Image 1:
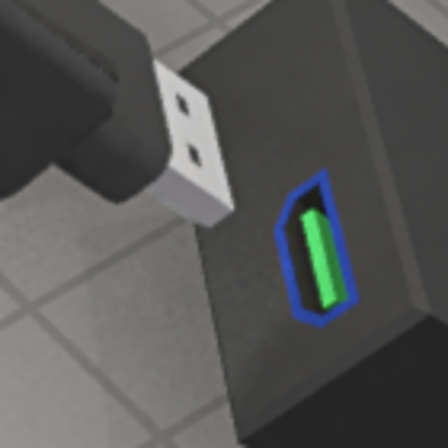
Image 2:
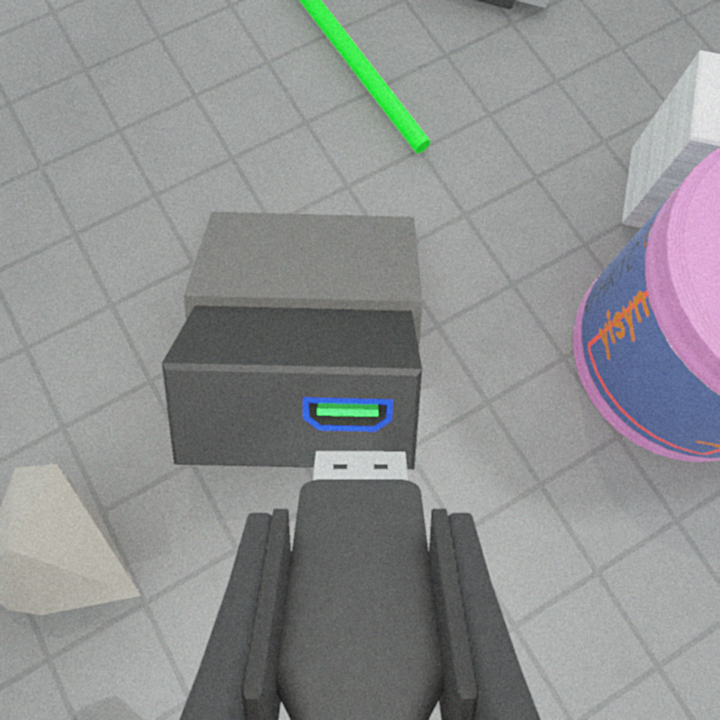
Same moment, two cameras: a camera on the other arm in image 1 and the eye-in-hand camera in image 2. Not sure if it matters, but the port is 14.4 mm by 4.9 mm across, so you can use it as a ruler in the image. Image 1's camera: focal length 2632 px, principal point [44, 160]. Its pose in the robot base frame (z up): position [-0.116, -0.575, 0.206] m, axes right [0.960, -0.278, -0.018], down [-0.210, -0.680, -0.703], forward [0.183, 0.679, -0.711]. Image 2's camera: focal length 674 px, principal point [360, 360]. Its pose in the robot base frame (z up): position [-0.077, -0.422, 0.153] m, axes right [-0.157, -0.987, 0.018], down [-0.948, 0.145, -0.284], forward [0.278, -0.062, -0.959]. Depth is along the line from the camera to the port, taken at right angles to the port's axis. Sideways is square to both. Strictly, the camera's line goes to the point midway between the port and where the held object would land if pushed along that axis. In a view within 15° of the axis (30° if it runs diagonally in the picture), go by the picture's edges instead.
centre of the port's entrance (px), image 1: [313, 253]
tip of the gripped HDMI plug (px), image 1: [202, 167]
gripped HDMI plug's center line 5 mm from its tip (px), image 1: [162, 141]
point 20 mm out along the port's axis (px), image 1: [164, 153]
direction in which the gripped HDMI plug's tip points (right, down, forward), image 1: [0.69, 0.46, 0.56]
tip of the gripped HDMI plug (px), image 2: [360, 462]
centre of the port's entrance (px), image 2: [347, 414]
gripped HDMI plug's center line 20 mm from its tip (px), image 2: [360, 550]
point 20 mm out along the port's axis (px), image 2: [345, 480]
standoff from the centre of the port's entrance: 18.1 mm
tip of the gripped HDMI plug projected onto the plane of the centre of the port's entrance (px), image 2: [360, 404]
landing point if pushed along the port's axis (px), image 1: [336, 259]

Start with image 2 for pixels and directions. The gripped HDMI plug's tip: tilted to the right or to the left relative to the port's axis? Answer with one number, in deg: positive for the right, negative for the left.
0

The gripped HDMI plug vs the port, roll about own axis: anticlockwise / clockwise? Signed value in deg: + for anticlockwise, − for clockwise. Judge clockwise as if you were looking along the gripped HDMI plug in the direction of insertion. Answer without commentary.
1

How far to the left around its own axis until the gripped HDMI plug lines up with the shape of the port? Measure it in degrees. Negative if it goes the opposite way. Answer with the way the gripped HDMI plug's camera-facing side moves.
-1

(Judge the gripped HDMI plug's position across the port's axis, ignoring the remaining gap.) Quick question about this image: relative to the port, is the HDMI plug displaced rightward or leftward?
It's displaced rightward.

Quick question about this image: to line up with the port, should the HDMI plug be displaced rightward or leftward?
It should be displaced leftward.

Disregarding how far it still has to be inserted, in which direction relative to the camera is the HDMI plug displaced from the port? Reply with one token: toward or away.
toward

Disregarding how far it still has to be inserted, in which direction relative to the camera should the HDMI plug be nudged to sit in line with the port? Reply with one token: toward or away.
away

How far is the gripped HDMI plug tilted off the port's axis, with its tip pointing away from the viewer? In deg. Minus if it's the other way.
0

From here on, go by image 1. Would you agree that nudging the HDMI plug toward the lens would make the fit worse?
Yes

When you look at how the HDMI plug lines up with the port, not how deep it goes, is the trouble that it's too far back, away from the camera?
No
